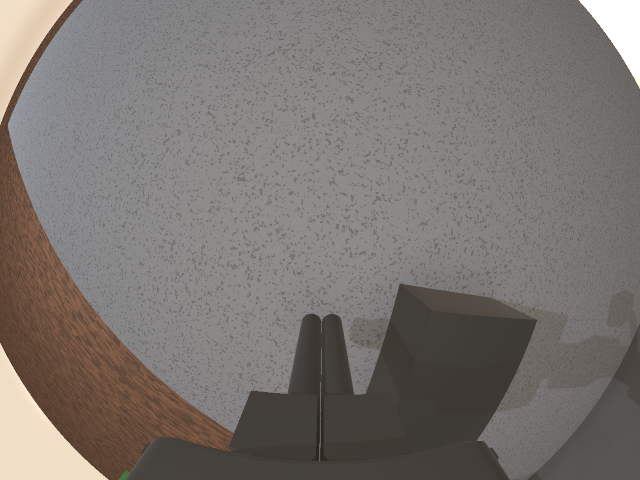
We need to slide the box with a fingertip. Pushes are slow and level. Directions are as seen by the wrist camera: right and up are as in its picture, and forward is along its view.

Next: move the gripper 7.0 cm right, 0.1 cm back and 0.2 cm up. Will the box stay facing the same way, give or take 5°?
No

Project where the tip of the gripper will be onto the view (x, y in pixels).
[421, 321]
